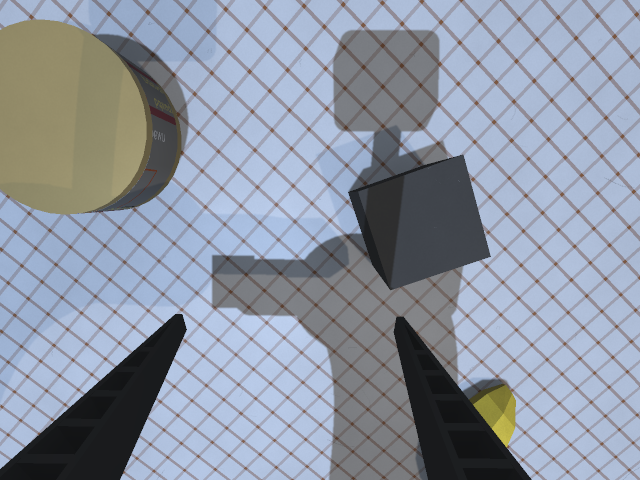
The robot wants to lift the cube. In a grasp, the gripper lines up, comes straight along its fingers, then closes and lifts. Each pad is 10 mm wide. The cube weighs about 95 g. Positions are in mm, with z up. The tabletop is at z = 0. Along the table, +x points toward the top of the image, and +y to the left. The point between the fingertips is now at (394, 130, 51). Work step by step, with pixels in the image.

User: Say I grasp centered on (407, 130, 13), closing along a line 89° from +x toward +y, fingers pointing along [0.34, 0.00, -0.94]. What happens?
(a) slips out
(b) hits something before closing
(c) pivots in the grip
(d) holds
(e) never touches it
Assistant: Open fingertips: (212, 271) and (379, 272)
Their height above the table: 13 mm
Way in: a finger hits the cube at (383, 273).
Answer: b
